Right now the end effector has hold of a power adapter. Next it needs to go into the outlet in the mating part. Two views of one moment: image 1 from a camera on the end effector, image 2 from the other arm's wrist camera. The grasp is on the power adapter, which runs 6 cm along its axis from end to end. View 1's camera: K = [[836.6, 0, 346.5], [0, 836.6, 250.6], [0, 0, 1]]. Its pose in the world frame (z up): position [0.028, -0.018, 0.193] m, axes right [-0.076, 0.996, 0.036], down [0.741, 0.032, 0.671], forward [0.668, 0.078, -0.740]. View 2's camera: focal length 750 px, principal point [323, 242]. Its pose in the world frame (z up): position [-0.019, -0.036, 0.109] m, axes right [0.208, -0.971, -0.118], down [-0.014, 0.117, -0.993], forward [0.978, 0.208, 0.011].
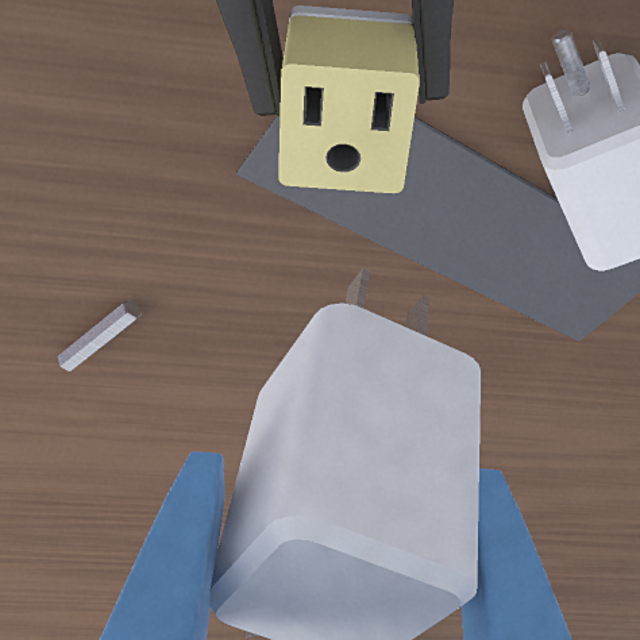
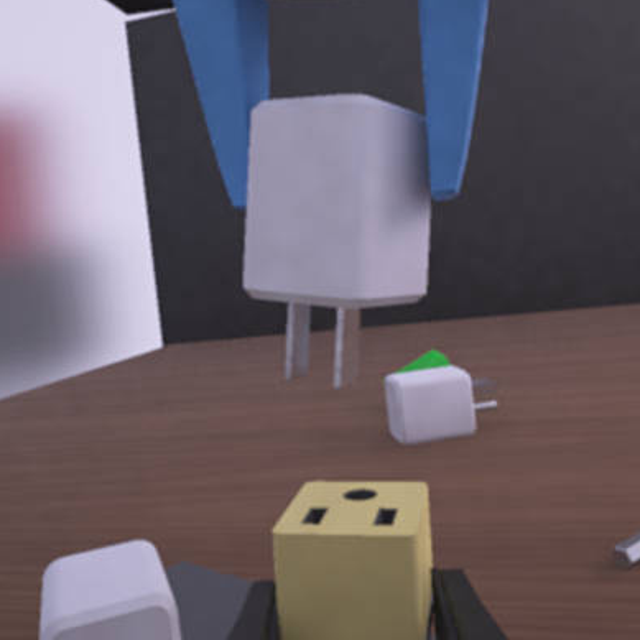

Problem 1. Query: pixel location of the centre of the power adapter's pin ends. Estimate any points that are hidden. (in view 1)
[376, 307]

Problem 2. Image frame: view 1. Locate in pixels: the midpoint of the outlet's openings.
[345, 132]

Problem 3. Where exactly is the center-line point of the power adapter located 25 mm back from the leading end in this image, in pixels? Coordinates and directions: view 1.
[361, 411]

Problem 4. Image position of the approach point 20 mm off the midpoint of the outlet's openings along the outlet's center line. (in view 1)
[343, 199]

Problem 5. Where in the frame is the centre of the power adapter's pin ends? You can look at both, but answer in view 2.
[332, 379]

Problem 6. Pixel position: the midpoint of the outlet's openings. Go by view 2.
[355, 505]

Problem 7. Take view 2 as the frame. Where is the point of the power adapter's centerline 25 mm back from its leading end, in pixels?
[338, 266]

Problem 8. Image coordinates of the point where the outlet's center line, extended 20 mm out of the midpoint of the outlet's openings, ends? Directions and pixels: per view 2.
[348, 396]

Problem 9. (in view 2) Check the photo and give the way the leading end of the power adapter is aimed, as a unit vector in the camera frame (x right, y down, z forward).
[-0.05, 1.00, 0.01]

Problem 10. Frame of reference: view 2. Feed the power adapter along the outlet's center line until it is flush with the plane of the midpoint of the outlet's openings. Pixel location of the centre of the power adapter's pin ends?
[338, 461]

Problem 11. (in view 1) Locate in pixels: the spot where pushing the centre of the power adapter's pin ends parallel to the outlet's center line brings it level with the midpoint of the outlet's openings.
[375, 244]

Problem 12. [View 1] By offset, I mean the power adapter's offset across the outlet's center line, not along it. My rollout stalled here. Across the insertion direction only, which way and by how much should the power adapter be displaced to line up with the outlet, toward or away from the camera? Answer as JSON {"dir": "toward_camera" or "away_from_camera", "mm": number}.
{"dir": "toward_camera", "mm": 27.9}

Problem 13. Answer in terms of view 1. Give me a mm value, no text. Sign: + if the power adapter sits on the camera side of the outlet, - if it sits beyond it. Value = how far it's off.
-27.9

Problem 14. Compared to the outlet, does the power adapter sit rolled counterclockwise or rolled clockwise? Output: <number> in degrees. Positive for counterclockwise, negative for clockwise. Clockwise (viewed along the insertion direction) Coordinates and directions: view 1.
-22

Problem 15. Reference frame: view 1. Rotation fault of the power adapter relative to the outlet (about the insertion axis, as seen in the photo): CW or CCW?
CW

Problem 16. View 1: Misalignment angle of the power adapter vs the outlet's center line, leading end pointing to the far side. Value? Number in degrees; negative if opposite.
0

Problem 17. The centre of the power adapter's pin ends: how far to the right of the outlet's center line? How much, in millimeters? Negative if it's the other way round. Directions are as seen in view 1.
6.2

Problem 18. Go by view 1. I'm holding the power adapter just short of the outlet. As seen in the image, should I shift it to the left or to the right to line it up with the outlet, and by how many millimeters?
To the left, 6.2 mm

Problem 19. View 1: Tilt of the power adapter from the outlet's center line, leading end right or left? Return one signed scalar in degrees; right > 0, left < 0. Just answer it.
6

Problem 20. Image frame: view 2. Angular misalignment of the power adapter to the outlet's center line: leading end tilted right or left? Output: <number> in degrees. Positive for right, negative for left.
-6

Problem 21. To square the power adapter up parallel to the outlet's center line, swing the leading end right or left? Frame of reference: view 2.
right

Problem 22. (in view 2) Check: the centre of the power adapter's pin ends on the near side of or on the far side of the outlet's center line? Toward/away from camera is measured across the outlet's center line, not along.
far side

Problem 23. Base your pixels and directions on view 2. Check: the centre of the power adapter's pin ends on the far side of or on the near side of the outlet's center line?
far side

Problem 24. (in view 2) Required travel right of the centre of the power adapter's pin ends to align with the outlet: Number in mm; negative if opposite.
2.8

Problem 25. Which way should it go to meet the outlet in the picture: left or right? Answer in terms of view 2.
Right
